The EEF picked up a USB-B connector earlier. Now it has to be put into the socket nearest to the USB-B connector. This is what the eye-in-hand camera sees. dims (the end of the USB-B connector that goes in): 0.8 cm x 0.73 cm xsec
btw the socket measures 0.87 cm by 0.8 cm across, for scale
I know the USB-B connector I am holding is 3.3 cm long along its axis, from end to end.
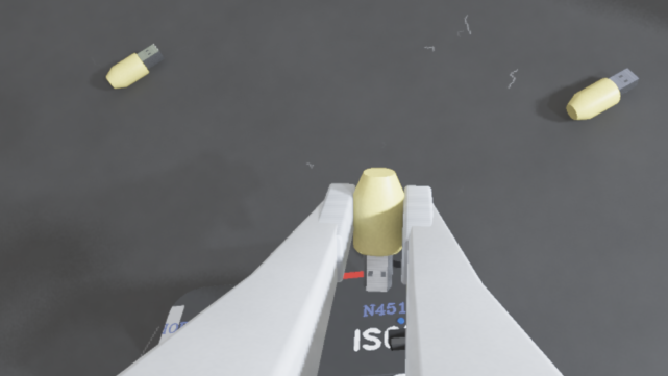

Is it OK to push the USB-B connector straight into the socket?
Not yet. Tilt the USB-B connector's rear end 14.3 deg left and 18.9 deg toward the camera, pivoting on its tip. Move the USB-B connector 2.6 mm right and 1.6 mm toward the camera. Then push it straight in.
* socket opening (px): [401, 339]
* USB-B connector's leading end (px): [377, 285]
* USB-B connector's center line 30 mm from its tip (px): [378, 184]
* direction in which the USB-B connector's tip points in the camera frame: [-0.01, 0.91, 0.42]
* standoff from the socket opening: 25.8 mm
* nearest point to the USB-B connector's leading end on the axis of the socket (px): [387, 287]
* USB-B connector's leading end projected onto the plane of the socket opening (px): [391, 337]
